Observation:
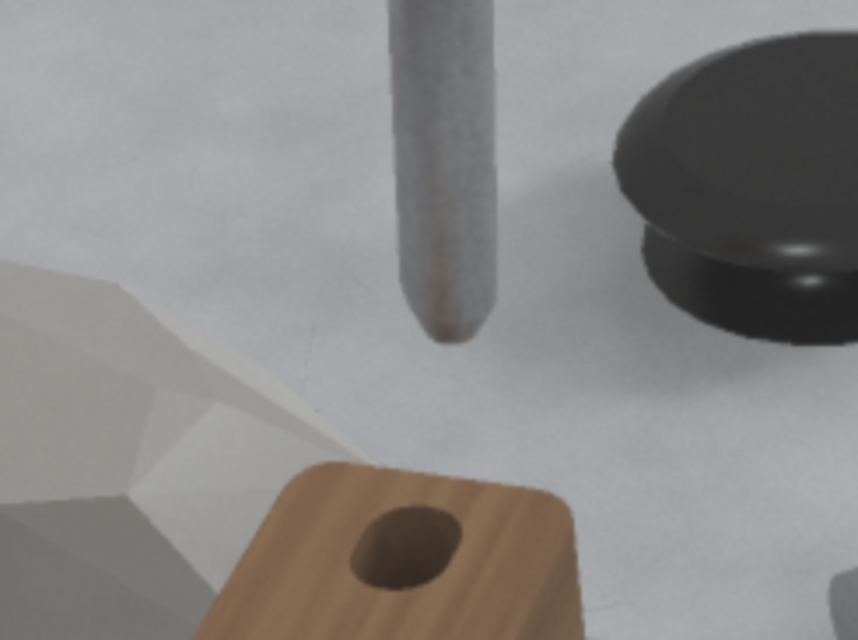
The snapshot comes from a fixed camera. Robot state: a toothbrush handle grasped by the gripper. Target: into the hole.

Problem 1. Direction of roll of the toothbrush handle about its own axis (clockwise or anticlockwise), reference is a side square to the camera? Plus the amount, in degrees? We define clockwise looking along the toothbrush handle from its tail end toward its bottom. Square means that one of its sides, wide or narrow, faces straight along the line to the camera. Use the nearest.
11° anticlockwise

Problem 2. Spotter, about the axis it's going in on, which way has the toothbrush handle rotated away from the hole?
Counterclockwise

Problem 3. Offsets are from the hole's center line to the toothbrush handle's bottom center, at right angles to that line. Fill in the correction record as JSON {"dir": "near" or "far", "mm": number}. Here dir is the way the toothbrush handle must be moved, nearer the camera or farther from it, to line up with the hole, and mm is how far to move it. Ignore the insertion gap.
{"dir": "near", "mm": 3.5}

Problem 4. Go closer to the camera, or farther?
Closer.

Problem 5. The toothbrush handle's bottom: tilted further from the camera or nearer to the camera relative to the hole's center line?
Further

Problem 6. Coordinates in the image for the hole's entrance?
(406, 547)

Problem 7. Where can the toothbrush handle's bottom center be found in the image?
(449, 322)

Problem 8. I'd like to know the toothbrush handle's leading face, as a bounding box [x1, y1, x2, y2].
[420, 300, 479, 344]

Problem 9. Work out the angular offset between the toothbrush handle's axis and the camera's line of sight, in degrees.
53

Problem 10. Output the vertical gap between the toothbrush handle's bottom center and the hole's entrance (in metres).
0.0217

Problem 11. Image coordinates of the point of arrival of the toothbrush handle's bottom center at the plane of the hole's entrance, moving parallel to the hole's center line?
(474, 514)

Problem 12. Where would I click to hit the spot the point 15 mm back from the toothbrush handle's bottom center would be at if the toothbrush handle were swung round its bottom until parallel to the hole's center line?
(431, 178)
